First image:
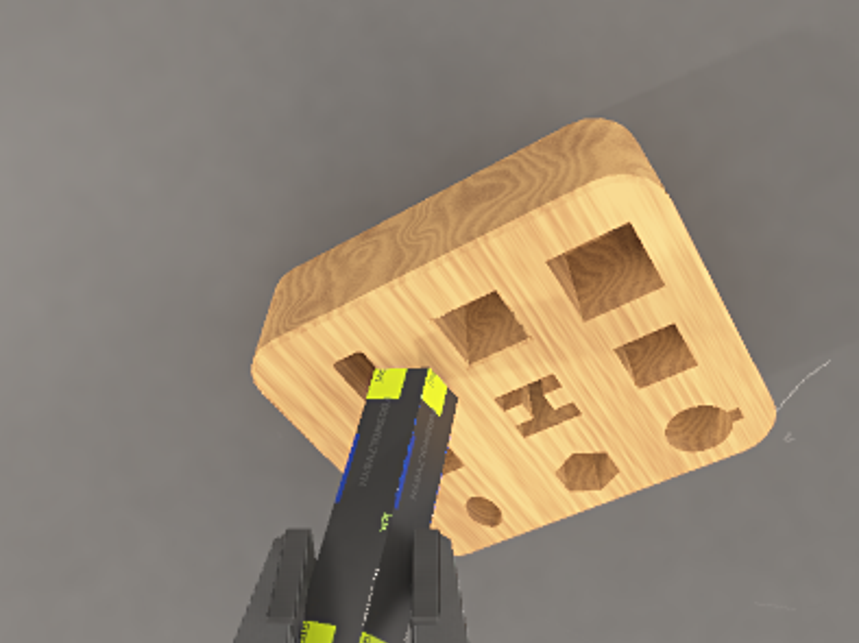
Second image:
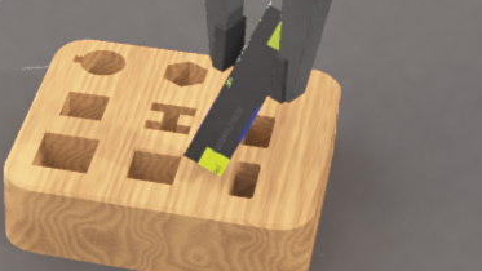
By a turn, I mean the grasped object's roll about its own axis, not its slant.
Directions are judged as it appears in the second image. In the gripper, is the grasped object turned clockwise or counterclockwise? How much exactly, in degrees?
27.7° counterclockwise
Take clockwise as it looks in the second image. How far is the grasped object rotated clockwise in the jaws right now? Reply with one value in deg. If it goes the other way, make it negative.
-27.7
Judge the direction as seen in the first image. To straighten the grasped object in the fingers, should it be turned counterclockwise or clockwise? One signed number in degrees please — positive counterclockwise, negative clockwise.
-27.7
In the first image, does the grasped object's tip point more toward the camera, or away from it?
Away
